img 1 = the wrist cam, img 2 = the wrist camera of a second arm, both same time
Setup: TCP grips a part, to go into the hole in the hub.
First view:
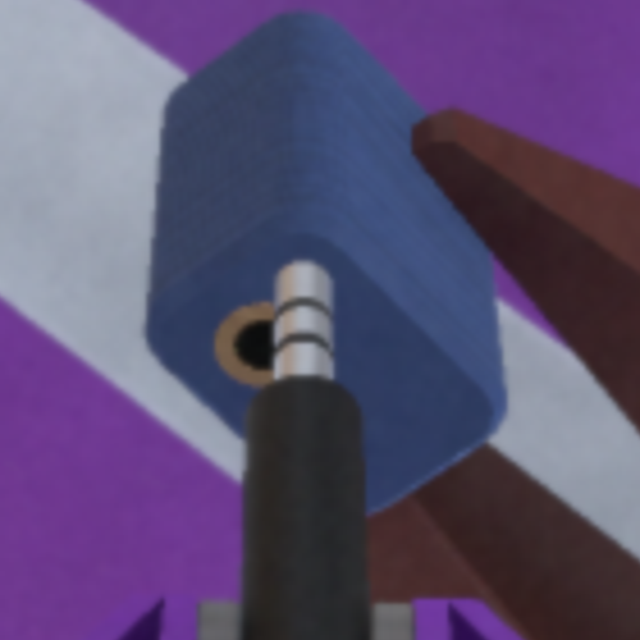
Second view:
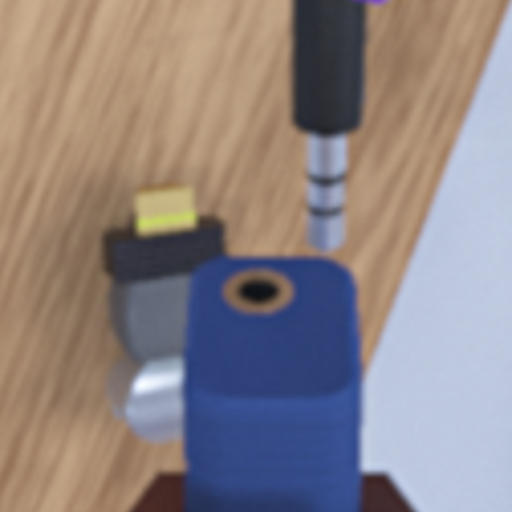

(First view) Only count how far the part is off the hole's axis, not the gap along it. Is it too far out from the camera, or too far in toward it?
Too far in toward the camera, 6.9 mm.
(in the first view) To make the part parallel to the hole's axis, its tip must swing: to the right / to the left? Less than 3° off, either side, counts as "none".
none
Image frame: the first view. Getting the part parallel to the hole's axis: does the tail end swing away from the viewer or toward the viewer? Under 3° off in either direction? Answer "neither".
neither
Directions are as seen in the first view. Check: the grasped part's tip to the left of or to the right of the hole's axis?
right
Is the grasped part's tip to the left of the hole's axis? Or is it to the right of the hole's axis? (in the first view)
right
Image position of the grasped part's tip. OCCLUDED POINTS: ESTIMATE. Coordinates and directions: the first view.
(302, 280)
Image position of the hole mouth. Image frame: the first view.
(265, 345)
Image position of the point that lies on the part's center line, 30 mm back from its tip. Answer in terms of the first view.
(305, 612)
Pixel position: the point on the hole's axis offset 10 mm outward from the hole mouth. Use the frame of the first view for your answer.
(264, 443)
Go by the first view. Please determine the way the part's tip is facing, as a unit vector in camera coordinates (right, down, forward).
[0.00, -0.46, 0.89]
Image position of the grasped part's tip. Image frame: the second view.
(324, 243)
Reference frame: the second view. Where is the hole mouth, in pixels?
(258, 291)
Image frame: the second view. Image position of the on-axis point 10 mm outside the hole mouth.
(258, 203)
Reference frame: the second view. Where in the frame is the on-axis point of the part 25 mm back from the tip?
(329, 11)
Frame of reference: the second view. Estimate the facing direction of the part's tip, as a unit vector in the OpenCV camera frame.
[0.00, 0.88, 0.47]
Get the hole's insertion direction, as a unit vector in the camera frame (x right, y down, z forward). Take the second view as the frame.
[0.00, 0.88, 0.47]
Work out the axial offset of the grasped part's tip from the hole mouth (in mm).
2.8 mm
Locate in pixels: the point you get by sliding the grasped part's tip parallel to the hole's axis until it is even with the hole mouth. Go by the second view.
(323, 267)
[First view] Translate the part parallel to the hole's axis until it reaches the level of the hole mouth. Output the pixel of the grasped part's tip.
(302, 255)
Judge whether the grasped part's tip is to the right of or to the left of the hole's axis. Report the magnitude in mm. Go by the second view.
right, 6.2 mm
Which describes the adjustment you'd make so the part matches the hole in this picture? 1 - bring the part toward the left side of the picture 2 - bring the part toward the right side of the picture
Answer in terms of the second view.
1
